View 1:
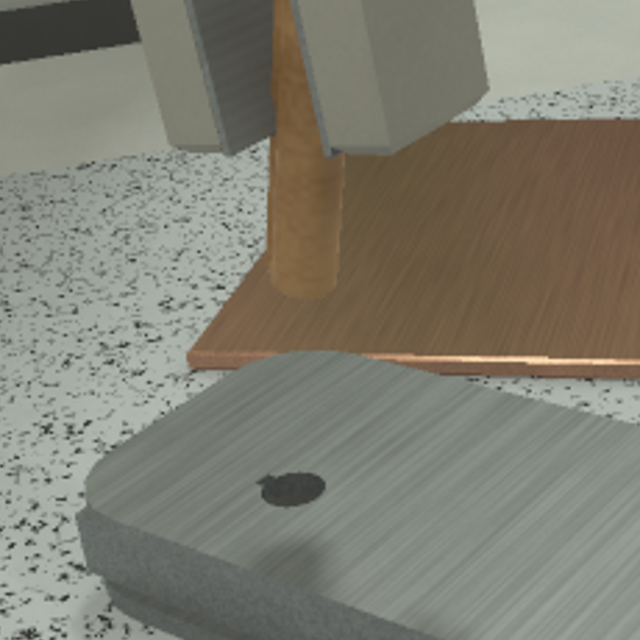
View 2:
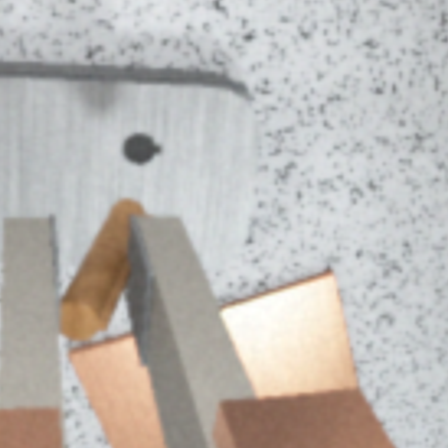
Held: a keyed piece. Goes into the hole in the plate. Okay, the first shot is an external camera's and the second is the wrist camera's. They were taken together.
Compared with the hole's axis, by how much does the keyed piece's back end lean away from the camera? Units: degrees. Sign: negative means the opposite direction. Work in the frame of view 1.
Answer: -9

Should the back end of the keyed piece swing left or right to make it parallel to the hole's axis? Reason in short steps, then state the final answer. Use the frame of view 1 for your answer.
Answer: Tip at (303, 283)
20 mm back along its center line: (311, 146)
If it were straight, that would be at (283, 139)
The difference has a component of 25.9 px right
At about 7.98 px/mm, that's 25.9 / 7.98 = 3.2 mm
Its back end leans asin(3.2 / 20) = 9° that way, so its tip points left
So: Left

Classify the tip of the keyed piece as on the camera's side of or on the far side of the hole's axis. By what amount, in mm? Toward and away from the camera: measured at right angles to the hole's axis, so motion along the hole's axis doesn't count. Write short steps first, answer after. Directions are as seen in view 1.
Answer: View 1: tip at (303, 283), hole at (293, 489)
View 2: tip at (128, 214), hole at (139, 149)
Let g be the gap along the axis, d the offset away from view 1's camera, and s the offset to the right in view 1
s ≈ 5.6 mm
In view 1 it looks 26.6 mm out along the axis: 0.86 g + 0.52 d - 0.01 s = 26.6
In view 2 it looks -3.7 mm across the axis (right is positive): 0.58 d - 0.82 s = -3.7
Solving: g = 30.1 mm, d = 1.5 mm
So: Far side, 1.5 mm

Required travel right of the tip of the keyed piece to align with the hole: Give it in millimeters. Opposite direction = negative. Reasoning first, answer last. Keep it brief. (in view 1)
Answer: Tip at (303, 283), hole at (293, 489)
Gap along the axis ≈ 30.3 mm
Pushed straight in, it lands at (331, 478)
Its miss has a component of 39.5 px right
Scale that way ≈ 7.11 px/mm
Offset = 39.5 / 7.11 = 5.6 mm
So: -5.6
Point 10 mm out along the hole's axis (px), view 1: (283, 427)
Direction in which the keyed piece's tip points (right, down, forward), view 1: [-0.08, 0.80, 0.59]
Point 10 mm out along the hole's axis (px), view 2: (140, 163)
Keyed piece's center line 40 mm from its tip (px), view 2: (84, 304)
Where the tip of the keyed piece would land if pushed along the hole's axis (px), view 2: (126, 165)

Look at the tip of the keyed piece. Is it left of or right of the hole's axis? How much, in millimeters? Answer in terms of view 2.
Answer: Left, 3.6 mm

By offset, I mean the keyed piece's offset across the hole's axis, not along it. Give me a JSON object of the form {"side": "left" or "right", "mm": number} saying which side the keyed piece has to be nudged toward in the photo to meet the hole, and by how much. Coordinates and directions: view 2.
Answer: {"side": "right", "mm": 3.6}

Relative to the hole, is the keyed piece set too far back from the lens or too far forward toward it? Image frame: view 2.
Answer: Too far back from the lens, 4.5 mm.

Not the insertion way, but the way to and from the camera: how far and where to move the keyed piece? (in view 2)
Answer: 4.5 mm closer to the camera
